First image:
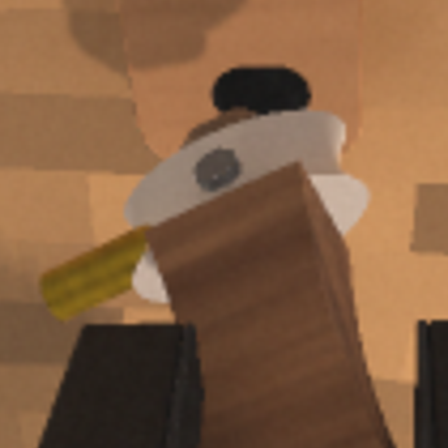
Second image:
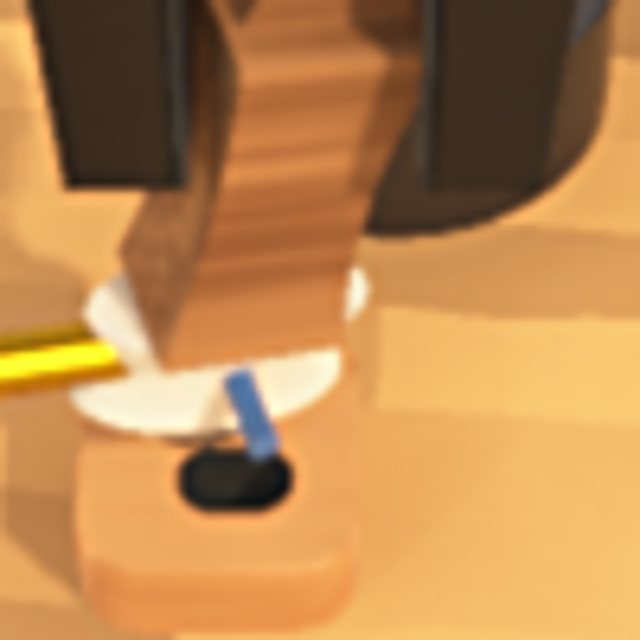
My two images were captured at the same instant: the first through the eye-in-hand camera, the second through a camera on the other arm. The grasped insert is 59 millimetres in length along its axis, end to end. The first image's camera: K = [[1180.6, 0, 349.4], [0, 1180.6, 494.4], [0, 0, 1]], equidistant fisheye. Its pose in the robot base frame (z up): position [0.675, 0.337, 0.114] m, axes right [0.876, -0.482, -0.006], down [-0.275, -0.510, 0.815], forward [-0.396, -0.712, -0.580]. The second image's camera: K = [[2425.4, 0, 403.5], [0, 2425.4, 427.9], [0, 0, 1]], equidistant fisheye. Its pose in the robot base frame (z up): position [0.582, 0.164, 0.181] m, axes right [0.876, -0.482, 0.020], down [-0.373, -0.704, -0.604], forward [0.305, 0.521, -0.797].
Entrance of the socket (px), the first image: (261, 95)
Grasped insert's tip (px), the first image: (225, 139)
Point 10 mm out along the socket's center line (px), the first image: (255, 152)
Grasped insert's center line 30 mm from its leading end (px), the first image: (275, 353)
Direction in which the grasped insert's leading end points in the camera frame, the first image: [-0.21, -0.80, 0.56]
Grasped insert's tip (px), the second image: (195, 415)
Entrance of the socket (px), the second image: (235, 479)
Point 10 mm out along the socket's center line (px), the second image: (230, 408)
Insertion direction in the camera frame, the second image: [-0.02, 0.60, 0.80]
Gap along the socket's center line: 8 mm
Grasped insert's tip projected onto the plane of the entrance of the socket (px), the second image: (200, 473)
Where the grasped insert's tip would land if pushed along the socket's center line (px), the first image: (232, 91)
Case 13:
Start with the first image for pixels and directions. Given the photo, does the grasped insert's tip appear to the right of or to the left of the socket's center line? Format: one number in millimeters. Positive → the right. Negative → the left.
-3
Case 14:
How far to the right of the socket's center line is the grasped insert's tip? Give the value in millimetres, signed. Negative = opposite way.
-3
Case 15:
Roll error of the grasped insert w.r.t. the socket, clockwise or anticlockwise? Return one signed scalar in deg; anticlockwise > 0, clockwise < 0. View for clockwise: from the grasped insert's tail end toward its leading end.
19.7
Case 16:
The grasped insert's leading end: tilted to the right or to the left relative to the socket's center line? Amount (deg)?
Left, 12.4 deg
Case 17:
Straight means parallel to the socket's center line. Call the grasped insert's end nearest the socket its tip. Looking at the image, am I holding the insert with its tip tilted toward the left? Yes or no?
Yes
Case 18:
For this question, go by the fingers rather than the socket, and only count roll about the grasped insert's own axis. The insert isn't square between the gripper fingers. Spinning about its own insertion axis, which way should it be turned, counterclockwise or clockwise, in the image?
clockwise
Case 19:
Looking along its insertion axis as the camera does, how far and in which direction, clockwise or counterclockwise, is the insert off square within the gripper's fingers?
It's 19.6° counterclockwise off square in the fingers.
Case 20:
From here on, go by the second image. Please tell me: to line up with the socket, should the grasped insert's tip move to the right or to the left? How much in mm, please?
Right, 3 mm
